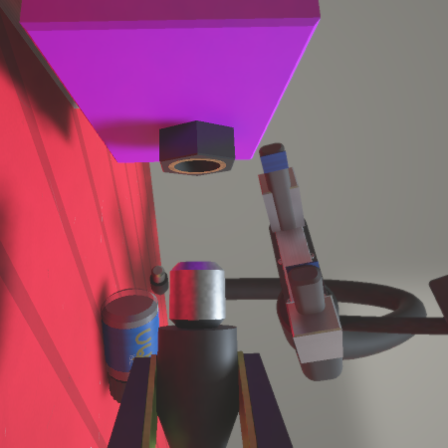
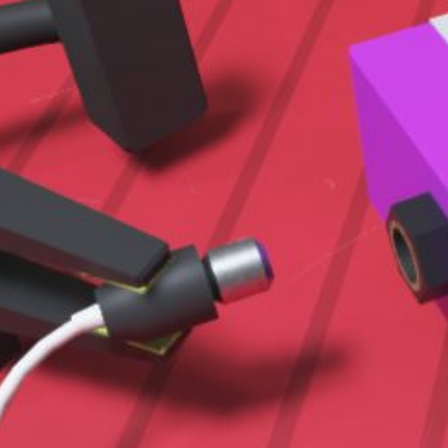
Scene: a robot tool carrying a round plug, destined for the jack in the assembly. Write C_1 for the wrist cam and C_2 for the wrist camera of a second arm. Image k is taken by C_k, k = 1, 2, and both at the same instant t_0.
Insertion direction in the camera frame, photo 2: [0.89, -0.31, 0.32]
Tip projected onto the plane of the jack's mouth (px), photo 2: x=381, y=221
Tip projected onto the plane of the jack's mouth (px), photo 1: x=194, y=151

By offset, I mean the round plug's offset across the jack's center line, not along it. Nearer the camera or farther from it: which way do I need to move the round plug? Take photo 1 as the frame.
Farther from it.

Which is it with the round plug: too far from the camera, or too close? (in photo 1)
Too close to the camera, 14 mm.
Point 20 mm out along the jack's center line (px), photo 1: x=199, y=236

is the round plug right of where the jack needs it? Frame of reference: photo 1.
no

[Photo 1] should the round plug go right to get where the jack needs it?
yes
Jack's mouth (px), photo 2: x=404, y=255
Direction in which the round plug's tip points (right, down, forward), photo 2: [0.91, -0.30, 0.28]
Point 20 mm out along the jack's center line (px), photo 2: x=319, y=286
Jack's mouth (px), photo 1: x=197, y=166
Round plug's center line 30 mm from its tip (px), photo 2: x=134, y=305
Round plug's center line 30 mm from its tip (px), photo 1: x=197, y=409
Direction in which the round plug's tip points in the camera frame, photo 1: [-0.01, -0.95, 0.32]
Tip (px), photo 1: x=197, y=262
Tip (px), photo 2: x=267, y=260
